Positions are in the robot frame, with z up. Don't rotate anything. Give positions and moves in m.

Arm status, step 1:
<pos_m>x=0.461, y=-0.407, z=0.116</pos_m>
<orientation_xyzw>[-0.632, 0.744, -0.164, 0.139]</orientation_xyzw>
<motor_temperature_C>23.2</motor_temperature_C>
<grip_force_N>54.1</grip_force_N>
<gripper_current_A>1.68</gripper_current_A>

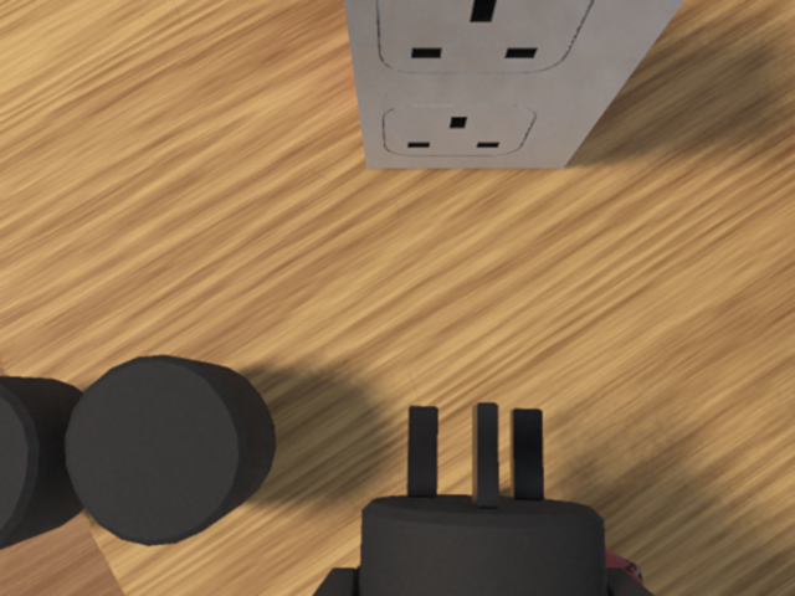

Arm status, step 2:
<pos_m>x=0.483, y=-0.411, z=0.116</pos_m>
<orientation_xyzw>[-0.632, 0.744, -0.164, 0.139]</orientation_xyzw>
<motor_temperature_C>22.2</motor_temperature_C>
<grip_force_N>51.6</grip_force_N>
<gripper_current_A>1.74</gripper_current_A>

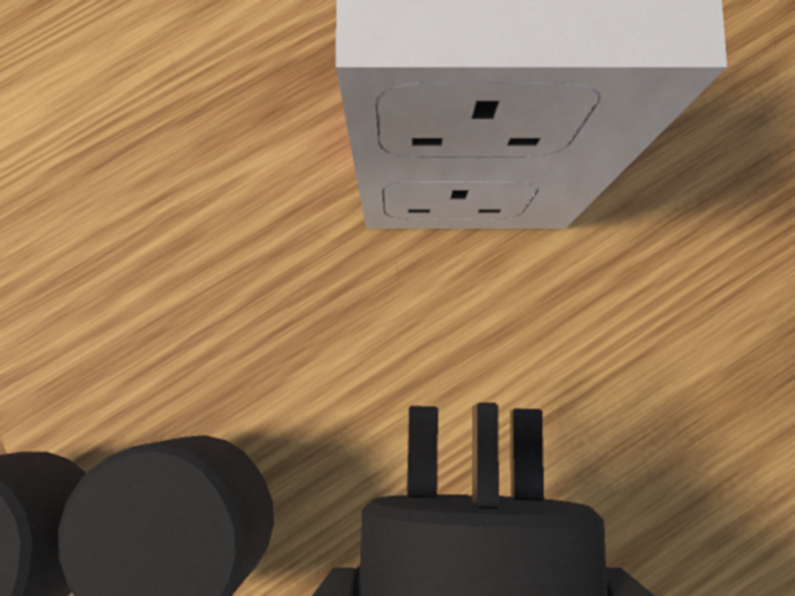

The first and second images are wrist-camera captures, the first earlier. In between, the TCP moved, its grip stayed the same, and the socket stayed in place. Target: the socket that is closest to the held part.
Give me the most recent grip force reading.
51.6 N
